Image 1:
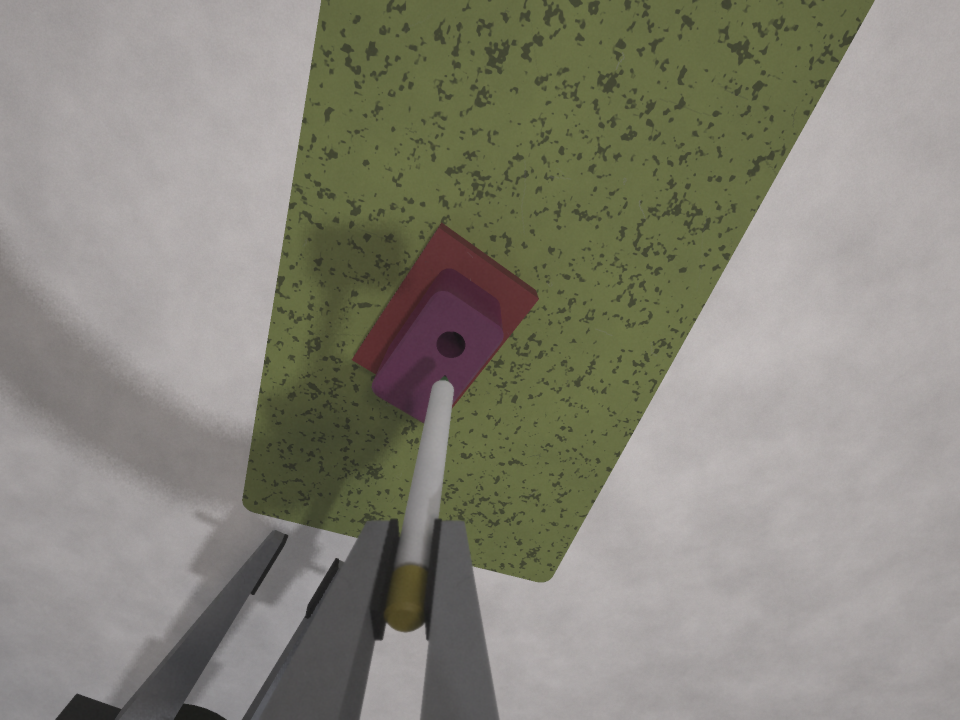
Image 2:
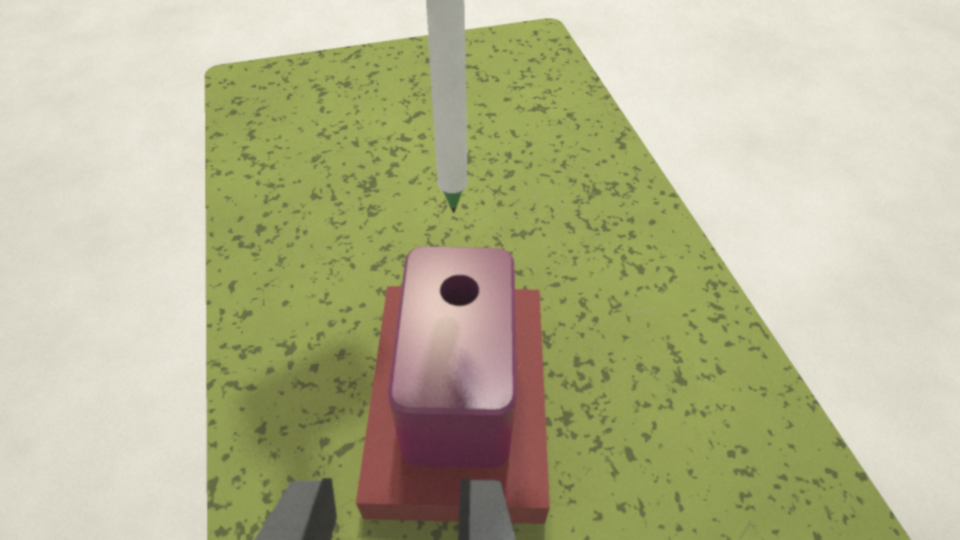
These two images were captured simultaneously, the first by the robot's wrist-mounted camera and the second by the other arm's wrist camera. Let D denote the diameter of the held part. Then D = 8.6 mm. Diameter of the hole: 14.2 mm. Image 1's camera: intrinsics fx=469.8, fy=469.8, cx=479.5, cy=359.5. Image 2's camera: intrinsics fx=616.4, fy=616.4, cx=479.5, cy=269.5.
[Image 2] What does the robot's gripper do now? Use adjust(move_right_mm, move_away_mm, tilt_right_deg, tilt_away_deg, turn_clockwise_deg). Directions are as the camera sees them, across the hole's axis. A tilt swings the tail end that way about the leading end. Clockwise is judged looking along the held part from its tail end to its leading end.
adjust(1.1, -1.7, 0, 0, 0)
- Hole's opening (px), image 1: [450, 344]
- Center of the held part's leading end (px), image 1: [445, 375]
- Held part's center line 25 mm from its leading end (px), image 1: [440, 406]
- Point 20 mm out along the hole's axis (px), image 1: [448, 362]
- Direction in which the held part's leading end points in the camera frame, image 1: [0.01, -0.42, 0.91]
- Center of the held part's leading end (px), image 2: [453, 212]
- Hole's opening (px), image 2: [459, 290]
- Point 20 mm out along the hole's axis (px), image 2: [458, 253]
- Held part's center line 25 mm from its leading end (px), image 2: [451, 149]
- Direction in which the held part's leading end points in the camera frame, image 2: [-0.01, 0.62, 0.78]
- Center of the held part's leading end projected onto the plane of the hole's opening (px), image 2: [456, 286]
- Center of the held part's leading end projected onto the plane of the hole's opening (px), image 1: [450, 340]

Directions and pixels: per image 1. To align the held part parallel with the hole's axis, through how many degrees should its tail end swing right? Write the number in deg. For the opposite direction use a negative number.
0
